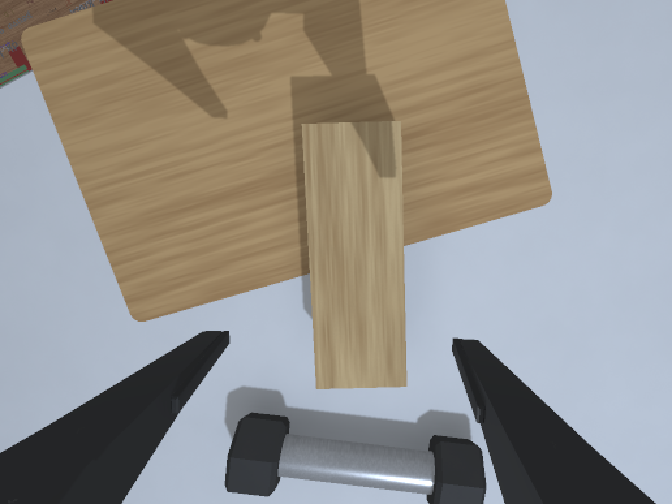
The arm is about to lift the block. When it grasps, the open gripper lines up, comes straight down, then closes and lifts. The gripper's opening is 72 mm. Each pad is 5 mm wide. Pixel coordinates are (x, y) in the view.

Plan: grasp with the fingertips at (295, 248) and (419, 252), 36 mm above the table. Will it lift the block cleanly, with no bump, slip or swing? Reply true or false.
true
